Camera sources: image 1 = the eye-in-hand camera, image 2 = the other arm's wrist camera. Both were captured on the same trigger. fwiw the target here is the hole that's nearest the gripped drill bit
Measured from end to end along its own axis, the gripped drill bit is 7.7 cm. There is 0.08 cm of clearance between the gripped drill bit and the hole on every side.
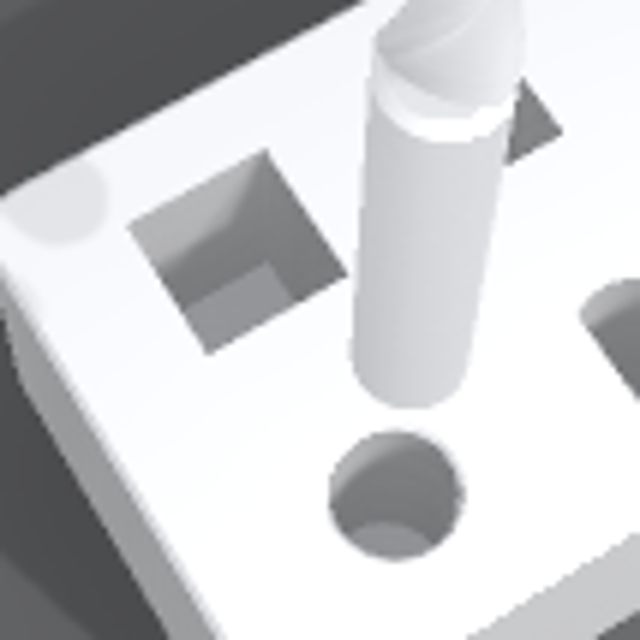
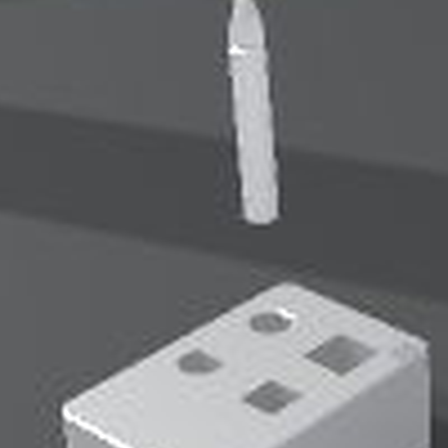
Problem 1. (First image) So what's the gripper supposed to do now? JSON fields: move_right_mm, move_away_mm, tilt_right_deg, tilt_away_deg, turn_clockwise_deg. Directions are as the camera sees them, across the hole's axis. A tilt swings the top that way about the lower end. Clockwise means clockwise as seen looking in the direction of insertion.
{"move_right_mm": -0.2, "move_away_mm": 0.0, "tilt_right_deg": 0, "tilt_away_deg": 0, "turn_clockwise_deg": 0}
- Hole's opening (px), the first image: [393, 491]
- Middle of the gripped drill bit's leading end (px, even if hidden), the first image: [409, 357]
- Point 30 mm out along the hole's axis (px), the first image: [411, 306]
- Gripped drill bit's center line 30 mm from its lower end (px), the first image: [439, 114]
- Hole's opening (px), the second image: [270, 321]
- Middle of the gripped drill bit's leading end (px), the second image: [262, 217]
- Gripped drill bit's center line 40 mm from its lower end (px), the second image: [244, 15]
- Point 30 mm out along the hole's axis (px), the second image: [260, 182]
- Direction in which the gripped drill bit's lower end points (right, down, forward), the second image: [0.05, 0.88, 0.47]
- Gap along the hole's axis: 22.7 mm
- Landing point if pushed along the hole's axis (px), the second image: [270, 321]
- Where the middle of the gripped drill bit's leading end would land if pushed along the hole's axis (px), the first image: [396, 490]
